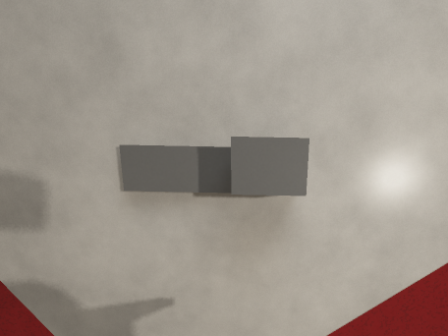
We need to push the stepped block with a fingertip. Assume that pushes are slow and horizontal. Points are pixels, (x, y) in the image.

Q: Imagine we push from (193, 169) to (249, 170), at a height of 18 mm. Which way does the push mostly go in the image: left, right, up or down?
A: right

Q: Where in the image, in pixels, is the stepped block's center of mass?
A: (244, 169)

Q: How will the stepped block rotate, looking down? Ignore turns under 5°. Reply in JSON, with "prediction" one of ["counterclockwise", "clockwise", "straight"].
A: {"prediction": "straight"}
